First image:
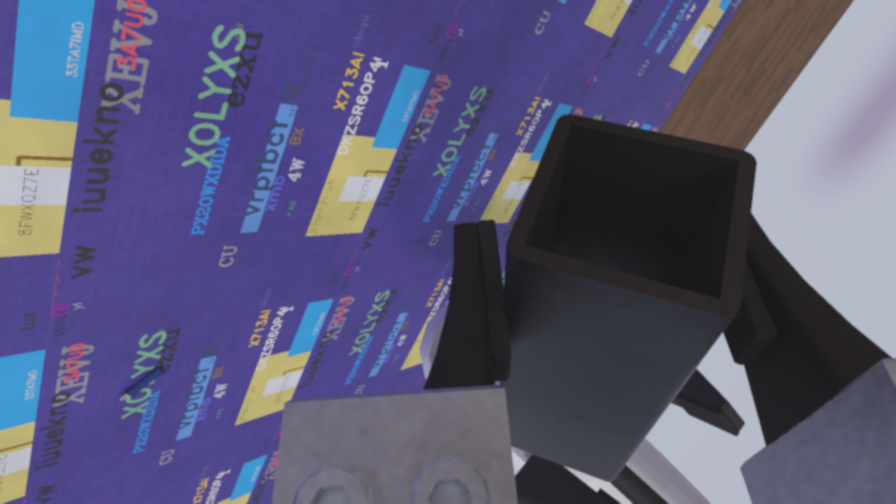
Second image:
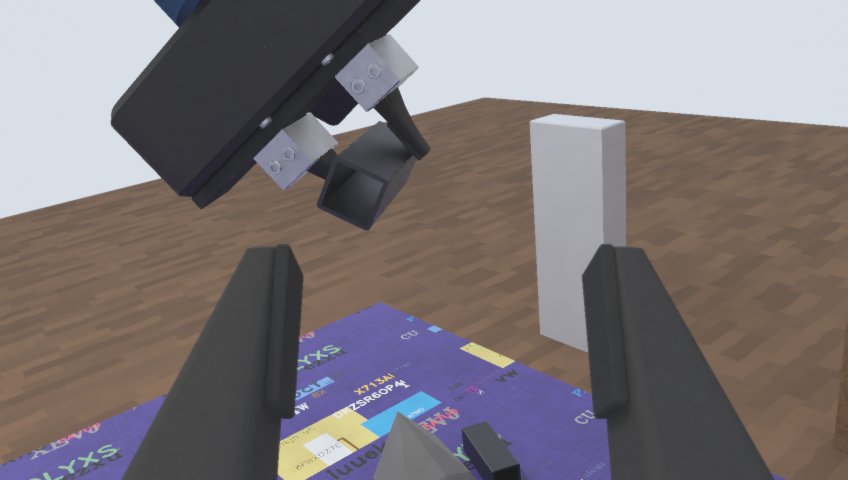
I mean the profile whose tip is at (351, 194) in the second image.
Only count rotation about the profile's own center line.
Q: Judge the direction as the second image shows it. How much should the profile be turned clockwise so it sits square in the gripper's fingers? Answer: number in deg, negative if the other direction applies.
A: +24
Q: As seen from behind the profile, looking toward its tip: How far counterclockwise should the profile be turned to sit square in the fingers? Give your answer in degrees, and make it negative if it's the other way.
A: +24
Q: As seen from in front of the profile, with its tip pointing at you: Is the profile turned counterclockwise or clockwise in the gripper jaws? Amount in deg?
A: Counterclockwise, 24°
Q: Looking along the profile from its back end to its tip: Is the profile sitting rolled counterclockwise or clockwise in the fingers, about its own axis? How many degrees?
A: Clockwise, 24°
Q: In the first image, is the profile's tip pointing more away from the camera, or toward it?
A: Away
